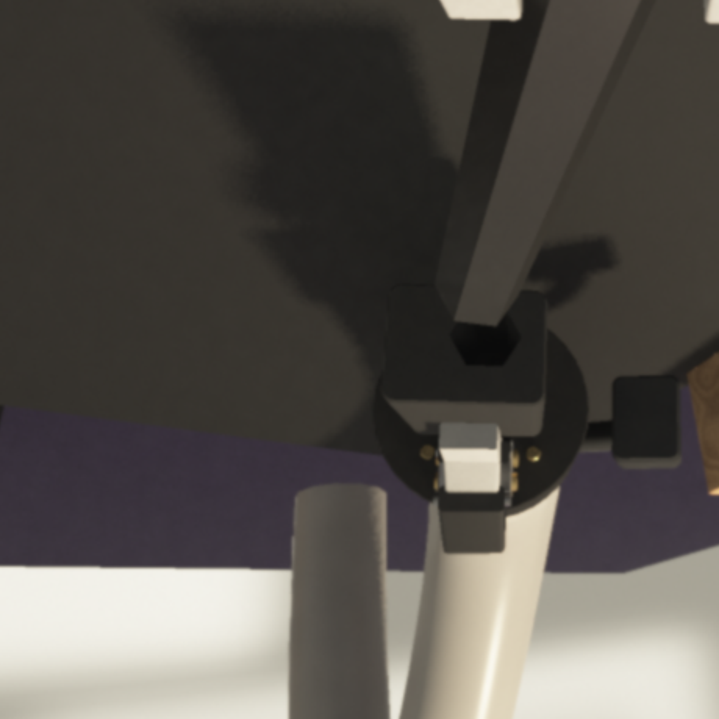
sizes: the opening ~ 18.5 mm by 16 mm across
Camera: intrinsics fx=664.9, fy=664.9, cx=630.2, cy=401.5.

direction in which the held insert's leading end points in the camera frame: [-0.36, 0.30, 0.88]
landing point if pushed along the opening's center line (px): [485, 336]
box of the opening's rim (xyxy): [450, 306, 519, 366]
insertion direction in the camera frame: [-0.15, 0.22, 0.96]
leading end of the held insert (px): [476, 291]
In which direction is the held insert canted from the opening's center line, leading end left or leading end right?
left
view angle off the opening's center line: 18.4°
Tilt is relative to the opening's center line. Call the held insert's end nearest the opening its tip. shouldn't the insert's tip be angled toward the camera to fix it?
no
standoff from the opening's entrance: 0.0305 m
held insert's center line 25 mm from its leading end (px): [498, 228]
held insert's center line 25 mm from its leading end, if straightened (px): [466, 237]
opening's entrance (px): [485, 336]
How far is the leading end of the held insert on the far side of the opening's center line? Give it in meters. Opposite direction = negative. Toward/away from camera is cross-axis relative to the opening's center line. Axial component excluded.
0.0000
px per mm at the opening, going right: 4.0
